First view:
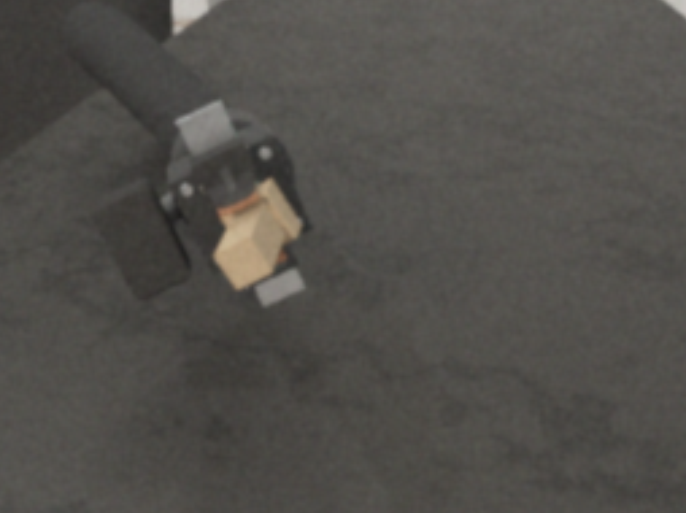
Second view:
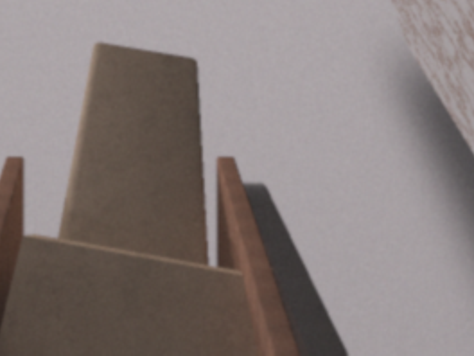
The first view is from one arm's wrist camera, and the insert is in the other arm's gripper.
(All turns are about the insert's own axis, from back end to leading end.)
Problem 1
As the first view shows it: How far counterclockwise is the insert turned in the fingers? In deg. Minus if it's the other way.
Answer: +7
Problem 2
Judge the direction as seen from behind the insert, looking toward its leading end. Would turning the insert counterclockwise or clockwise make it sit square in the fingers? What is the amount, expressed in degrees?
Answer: Counterclockwise, 7°
